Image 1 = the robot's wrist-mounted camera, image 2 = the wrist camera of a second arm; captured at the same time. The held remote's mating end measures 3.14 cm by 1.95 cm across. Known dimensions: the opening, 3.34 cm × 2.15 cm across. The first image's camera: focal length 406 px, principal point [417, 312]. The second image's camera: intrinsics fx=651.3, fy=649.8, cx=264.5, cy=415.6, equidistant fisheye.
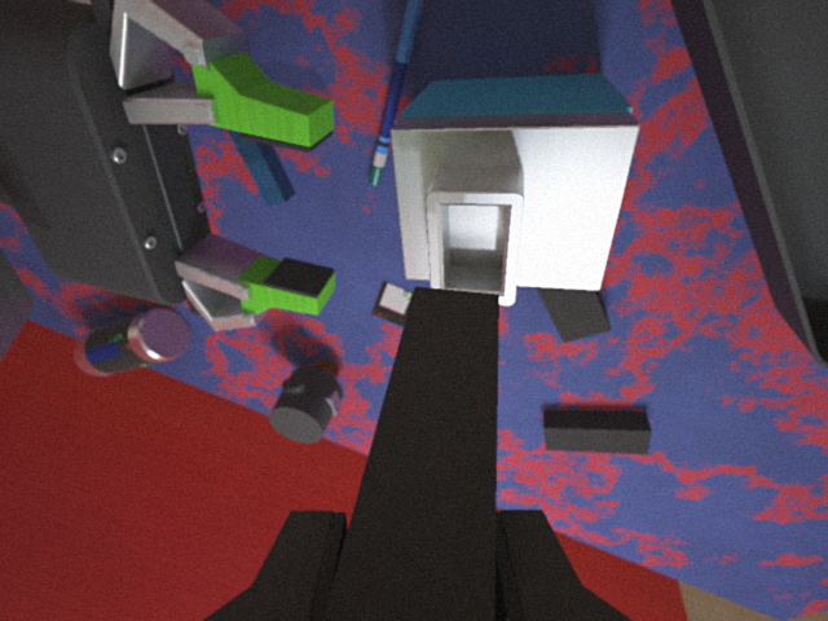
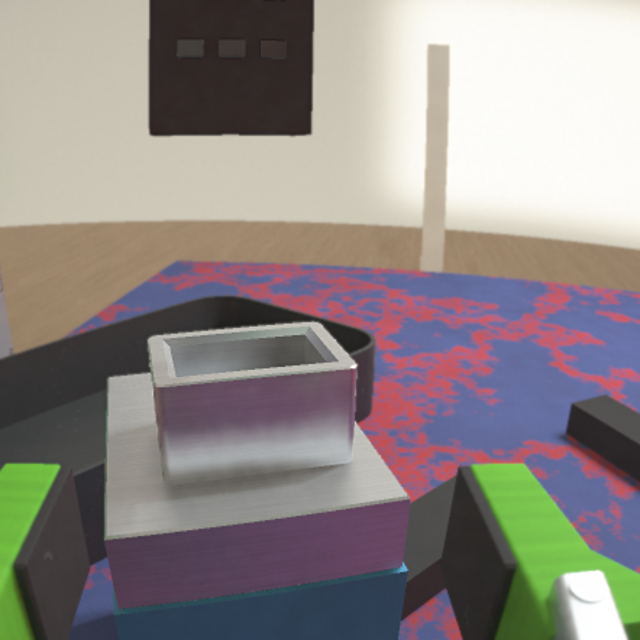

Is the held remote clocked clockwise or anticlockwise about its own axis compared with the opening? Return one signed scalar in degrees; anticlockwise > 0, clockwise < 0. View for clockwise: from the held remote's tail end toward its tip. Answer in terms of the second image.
-4
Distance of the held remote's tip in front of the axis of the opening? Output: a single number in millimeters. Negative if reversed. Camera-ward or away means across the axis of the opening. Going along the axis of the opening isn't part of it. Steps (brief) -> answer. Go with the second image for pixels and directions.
The second image: tip at [227, 134], opening at [245, 349]
The first image: tip at [452, 338], opening at [472, 253]
Let g be the gap along the axis, d the offset away from the second image's camera, and s the offset to the right in the second image
s ≈ -2.4 mm
In the second image it looks 44.9 mm out along the axis: 0.94 g + 0.35 d = 44.9
In the first image it looks -0.6 mm across the axis (right is positive): 1.0 d + 0.01 s = -0.6
Solving: g = 48.0 mm, d = -0.6 mm
So: 0.6
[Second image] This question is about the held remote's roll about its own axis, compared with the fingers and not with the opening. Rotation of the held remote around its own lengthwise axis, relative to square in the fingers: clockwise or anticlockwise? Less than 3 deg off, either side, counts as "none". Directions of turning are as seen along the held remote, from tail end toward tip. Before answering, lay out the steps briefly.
Across its tip, its midline runs from [151, 135] to [302, 135]
Square in the fingers, that would run from [151, 135] to [302, 135]
So it's rolled about 0°
So: none
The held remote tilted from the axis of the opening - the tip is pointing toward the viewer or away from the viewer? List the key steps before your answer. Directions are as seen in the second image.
If it were straight, the held remote would be seen about 88° from end-on
It's seen about 91° from end-on
Its tail end leans 91 - 88 = 3° away from the viewer, so its tip points toward the viewer
So: Toward
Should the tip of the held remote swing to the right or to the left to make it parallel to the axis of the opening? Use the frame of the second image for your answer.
Right
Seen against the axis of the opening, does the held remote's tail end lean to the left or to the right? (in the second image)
Right
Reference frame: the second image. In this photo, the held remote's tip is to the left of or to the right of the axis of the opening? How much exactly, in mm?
Left, 2.4 mm
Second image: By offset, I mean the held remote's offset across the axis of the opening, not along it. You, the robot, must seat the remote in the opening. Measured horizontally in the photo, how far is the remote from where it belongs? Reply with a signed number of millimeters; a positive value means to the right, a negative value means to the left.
-2.4 mm
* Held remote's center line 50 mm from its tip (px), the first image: [423, 550]
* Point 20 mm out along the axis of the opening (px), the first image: [466, 284]
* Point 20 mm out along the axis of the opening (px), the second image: [243, 263]
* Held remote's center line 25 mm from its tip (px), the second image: [228, 18]
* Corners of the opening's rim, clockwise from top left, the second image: [169, 340], [304, 328], [330, 359], [176, 374]
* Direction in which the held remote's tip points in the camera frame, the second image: [-0.01, 0.92, 0.40]
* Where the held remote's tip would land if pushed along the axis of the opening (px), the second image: [235, 350]
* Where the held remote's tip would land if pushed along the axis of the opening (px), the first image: [472, 246]
